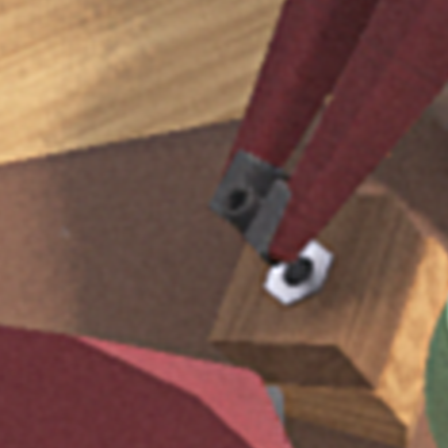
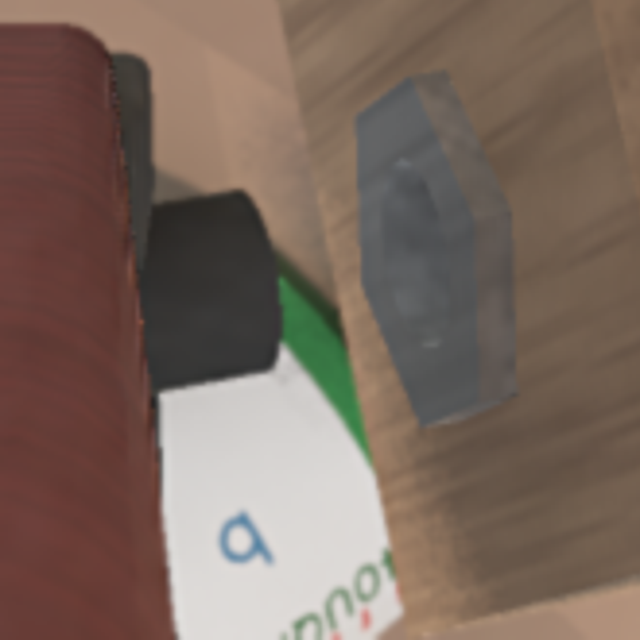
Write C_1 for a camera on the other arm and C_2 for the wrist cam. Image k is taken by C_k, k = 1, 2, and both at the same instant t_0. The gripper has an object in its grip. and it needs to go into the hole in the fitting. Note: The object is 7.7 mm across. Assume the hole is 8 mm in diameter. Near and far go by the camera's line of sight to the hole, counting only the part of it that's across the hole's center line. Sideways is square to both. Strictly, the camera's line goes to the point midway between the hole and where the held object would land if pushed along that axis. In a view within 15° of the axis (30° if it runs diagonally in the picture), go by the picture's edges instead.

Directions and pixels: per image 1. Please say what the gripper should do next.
It's lined up and straight, so push it straight in.
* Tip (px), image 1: (280, 252)
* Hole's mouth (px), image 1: (298, 271)
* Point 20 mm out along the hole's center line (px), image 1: (250, 216)
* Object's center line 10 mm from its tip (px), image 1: (257, 224)
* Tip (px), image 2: (252, 280)
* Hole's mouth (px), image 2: (415, 253)
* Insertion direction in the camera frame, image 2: [0.93, -0.09, 0.36]
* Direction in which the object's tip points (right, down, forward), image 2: [0.93, -0.10, 0.36]
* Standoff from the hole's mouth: 7 mm
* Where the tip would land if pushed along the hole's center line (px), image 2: (414, 252)
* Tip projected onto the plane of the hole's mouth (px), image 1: (297, 271)
